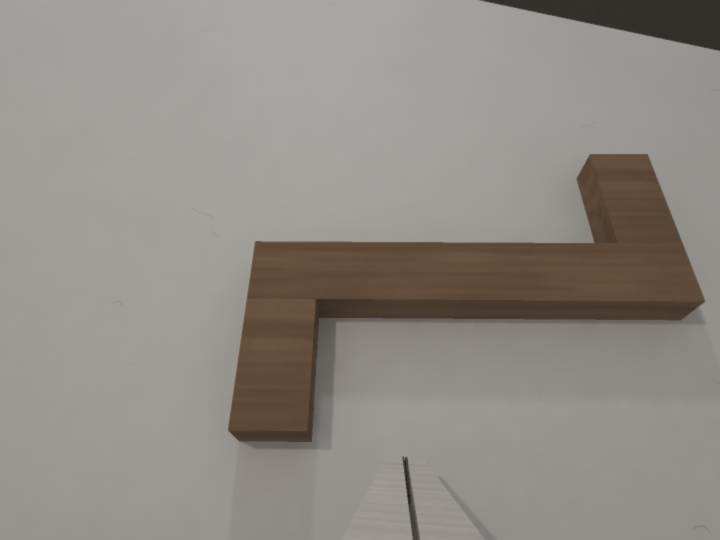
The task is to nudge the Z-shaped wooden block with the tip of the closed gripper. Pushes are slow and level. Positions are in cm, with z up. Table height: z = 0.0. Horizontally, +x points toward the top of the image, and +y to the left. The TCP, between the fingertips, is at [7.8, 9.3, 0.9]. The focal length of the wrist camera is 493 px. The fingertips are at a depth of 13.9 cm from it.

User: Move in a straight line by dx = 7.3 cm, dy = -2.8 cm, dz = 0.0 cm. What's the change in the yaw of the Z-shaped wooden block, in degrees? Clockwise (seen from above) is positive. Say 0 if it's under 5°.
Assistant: 0

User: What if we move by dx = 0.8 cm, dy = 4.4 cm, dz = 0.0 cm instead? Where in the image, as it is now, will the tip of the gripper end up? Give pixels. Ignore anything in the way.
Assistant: [250, 447]

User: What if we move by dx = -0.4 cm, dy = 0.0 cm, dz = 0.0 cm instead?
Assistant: [404, 490]
